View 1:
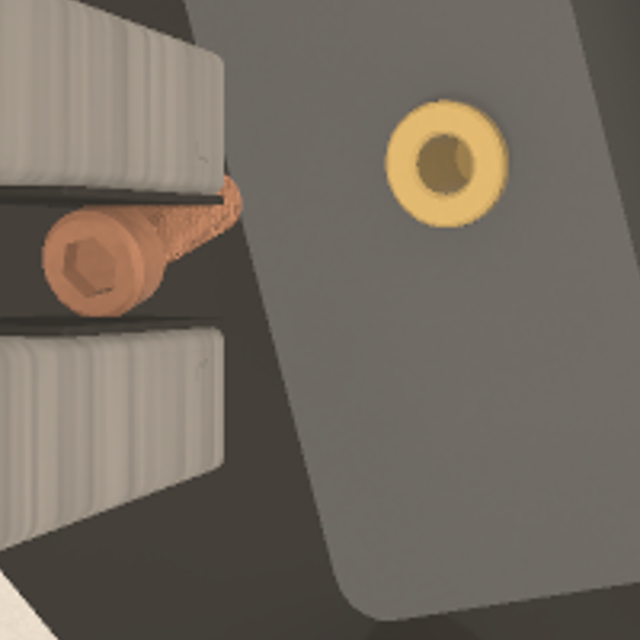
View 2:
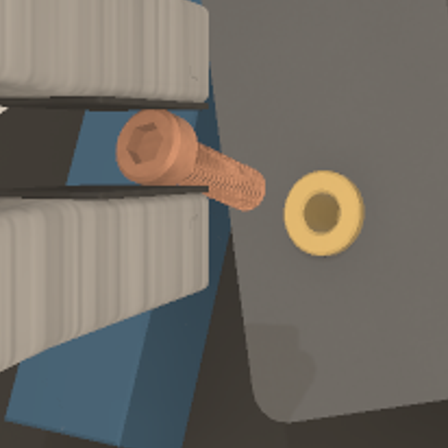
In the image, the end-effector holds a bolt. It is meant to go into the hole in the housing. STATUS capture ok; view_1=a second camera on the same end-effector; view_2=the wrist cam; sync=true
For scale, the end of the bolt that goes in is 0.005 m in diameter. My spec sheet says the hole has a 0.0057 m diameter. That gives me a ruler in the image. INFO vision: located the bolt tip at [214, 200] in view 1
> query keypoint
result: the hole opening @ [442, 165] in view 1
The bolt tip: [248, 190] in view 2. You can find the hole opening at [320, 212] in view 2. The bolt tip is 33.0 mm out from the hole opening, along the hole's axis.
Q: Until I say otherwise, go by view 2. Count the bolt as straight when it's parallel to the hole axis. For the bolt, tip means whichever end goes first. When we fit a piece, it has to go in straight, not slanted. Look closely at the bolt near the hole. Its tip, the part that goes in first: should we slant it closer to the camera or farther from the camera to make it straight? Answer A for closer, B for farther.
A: B

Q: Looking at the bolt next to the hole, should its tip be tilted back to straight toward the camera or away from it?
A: Its tip should be tilted back away from the camera.

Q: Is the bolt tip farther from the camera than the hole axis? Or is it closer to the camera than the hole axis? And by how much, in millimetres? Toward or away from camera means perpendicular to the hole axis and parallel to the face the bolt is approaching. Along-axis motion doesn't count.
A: 7 mm closer

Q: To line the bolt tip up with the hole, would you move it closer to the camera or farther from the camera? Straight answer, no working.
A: farther

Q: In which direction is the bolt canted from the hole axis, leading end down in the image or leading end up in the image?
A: down

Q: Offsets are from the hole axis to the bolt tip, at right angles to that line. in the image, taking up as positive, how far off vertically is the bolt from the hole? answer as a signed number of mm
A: +1 mm

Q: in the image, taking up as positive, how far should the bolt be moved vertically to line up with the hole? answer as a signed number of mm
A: -1 mm
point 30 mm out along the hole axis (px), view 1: [310, 192]
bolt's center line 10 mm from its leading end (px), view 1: [156, 231]
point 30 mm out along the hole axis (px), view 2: [209, 193]
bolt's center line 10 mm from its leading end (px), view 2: [199, 168]
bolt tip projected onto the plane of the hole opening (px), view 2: [364, 212]
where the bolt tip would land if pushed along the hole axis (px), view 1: [375, 168]

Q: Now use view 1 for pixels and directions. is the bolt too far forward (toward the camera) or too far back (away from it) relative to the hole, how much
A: too far back, 7 mm
